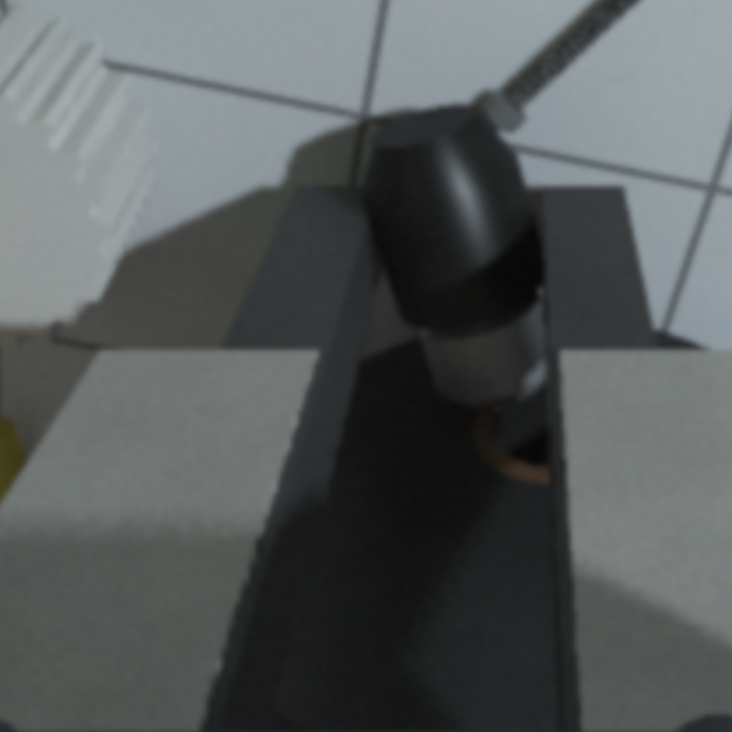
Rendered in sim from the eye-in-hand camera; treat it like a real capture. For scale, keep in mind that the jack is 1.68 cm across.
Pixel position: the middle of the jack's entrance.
(557, 423)

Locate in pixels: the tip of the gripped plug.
(501, 383)

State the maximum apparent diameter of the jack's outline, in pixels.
131 px

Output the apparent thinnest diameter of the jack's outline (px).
86 px

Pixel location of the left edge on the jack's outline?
(492, 432)

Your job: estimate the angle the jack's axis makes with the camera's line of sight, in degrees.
49°

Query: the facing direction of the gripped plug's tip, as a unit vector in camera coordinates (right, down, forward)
[0.25, 0.90, 0.37]

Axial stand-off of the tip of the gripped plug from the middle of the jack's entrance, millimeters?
2 mm

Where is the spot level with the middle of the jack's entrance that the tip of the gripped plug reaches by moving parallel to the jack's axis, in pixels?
(503, 397)

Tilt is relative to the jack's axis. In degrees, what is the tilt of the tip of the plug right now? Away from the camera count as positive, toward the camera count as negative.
-10°

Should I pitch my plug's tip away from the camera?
Yes.

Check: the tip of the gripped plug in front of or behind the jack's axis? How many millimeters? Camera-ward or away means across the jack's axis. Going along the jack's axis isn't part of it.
Behind, 7 mm

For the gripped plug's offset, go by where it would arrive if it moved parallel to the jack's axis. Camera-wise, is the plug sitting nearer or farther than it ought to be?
farther

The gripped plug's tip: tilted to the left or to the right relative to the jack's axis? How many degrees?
Right, 8°

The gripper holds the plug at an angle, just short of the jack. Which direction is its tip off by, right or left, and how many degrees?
Right, 8 degrees

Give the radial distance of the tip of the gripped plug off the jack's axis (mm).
9 mm
